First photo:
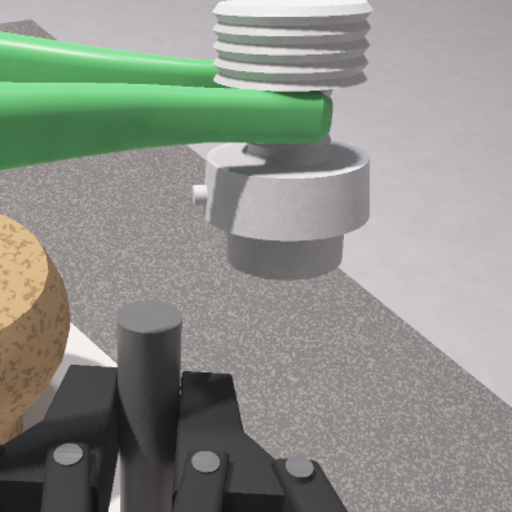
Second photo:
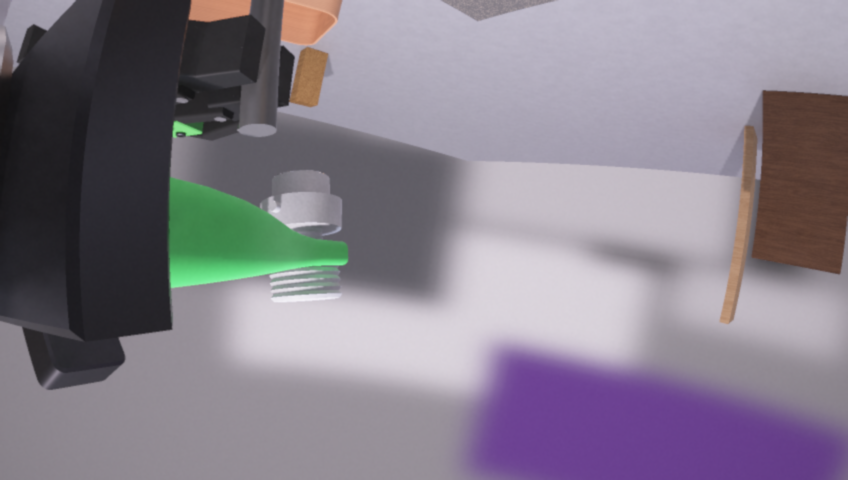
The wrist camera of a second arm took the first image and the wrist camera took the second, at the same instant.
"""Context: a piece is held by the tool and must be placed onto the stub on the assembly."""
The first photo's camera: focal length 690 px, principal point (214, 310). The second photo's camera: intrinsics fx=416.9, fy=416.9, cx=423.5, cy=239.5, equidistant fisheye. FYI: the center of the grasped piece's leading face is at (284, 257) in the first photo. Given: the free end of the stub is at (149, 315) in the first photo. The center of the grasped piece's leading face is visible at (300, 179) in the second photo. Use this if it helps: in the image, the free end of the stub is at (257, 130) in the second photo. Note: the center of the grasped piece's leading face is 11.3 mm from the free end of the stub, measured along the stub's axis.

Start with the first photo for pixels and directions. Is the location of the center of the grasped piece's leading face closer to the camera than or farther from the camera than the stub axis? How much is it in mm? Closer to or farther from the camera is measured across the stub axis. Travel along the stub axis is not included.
3.9 mm farther
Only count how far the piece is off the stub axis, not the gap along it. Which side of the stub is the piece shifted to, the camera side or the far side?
The far side, 3.9 mm.
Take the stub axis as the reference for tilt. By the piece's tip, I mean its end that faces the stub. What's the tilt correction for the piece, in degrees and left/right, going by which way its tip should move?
4° left
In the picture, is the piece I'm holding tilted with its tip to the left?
No
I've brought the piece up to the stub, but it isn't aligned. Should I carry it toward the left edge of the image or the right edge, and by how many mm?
The left edge, 23.4 mm
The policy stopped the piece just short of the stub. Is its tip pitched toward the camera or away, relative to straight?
Its tip is pitched toward the camera.
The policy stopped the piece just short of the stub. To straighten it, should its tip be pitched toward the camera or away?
Its tip should be pitched away from the camera.
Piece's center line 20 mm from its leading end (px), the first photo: (287, 144)
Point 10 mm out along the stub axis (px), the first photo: (149, 265)
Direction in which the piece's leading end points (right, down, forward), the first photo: [0.02, 0.89, 0.46]
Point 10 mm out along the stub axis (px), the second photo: (257, 161)
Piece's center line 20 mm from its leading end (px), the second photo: (302, 236)
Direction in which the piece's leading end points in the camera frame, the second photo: [-0.10, -0.98, 0.14]
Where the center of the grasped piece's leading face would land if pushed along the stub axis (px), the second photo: (300, 148)
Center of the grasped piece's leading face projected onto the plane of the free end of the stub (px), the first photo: (277, 312)
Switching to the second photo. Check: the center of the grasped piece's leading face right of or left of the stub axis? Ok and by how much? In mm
14.3 mm right
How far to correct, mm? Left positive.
14.3 mm
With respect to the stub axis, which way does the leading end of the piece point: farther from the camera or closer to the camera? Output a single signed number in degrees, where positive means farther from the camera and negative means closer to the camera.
5
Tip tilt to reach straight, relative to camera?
5° toward the camera.
